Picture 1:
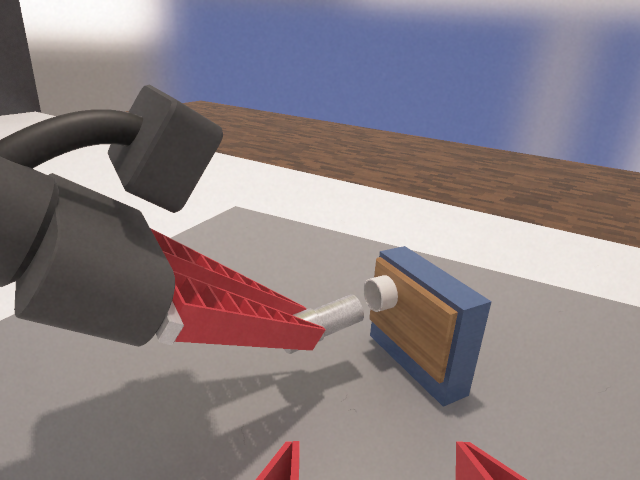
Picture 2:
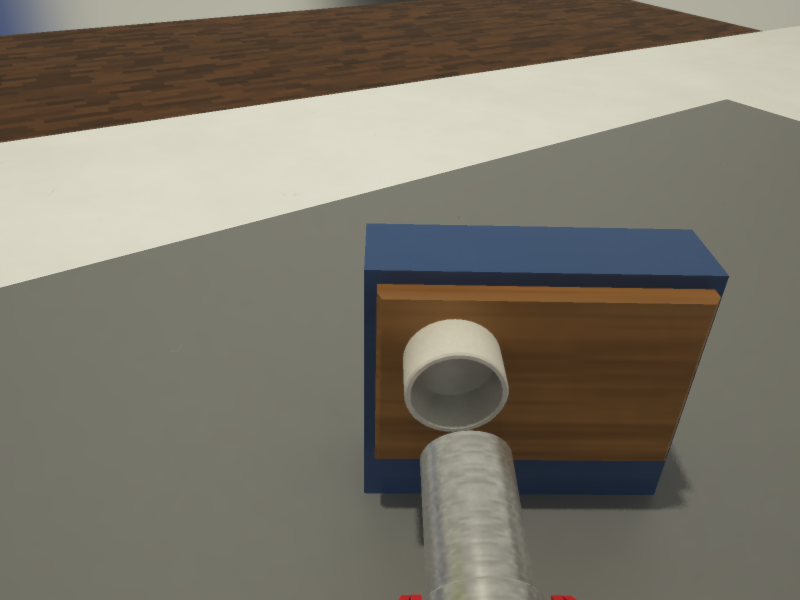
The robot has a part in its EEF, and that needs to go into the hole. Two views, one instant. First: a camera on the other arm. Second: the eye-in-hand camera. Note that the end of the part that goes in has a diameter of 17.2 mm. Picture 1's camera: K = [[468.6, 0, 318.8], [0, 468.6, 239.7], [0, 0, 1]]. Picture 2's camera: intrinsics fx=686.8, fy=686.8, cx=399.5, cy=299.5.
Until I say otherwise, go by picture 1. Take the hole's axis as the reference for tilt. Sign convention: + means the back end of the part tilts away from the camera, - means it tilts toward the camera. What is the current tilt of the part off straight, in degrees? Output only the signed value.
+5
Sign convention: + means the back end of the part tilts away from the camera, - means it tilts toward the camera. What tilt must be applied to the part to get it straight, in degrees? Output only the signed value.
-5
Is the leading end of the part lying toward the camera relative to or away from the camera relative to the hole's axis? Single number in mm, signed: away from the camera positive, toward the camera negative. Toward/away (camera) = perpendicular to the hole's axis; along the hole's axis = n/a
+2
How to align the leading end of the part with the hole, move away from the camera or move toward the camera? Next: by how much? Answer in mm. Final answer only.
Toward, 2 mm
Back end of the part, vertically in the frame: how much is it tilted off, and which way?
6°, down
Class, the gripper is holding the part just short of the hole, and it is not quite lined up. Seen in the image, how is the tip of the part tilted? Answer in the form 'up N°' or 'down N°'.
up 6°
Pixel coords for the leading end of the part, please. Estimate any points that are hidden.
(356, 307)
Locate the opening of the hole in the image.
(372, 295)
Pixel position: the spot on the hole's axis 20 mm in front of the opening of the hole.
(344, 302)
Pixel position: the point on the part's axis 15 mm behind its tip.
(334, 316)
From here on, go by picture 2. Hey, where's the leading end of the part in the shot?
(465, 459)
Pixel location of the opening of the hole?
(456, 395)
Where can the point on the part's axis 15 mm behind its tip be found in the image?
(473, 532)
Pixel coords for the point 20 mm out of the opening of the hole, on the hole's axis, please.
(466, 472)
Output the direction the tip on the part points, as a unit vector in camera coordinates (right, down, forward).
[-0.02, -0.66, 0.75]
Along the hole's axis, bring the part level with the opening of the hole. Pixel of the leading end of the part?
(460, 413)
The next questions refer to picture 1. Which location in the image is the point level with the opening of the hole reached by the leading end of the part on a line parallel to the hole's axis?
(372, 303)
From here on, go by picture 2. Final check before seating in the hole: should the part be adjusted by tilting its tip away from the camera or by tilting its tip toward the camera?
It should be adjusted by tilting its tip 8° away from the camera.
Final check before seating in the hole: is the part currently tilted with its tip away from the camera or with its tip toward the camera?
It is tilted with its tip 8° toward the camera.
